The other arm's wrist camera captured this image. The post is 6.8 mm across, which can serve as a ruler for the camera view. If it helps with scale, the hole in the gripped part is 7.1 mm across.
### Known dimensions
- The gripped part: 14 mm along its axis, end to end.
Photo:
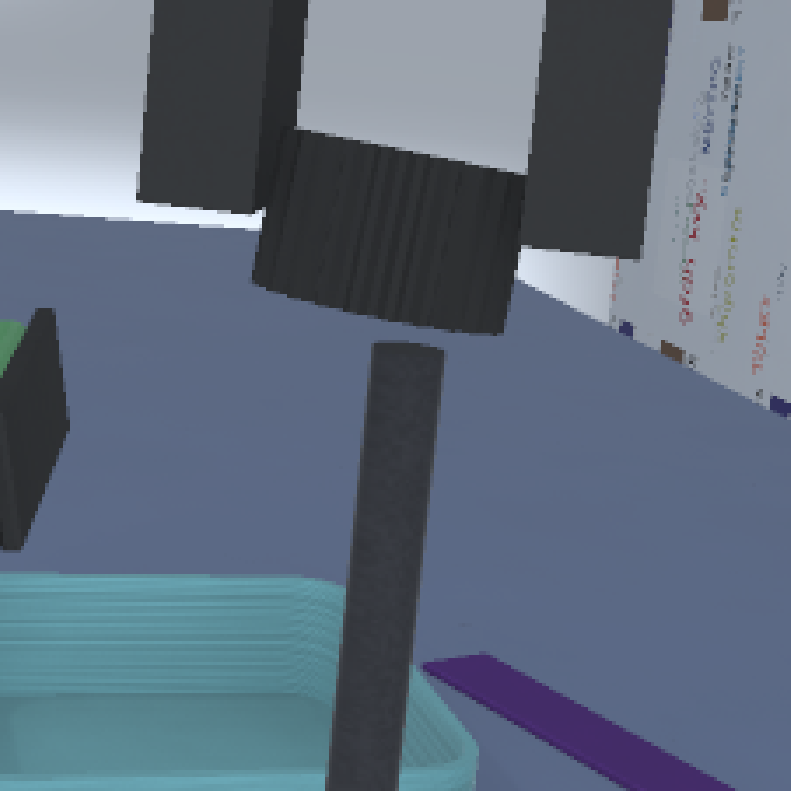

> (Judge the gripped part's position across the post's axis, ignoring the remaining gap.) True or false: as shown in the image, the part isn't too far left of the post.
False
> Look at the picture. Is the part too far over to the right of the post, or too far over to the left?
left
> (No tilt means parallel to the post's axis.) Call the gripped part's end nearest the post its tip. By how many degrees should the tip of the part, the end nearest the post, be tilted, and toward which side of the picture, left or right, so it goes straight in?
6° to the right
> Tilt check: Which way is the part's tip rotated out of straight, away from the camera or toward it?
The tip is rotated 4° toward the camera.
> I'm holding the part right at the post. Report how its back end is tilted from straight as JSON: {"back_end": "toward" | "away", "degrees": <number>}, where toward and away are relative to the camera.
{"back_end": "away", "degrees": 4}
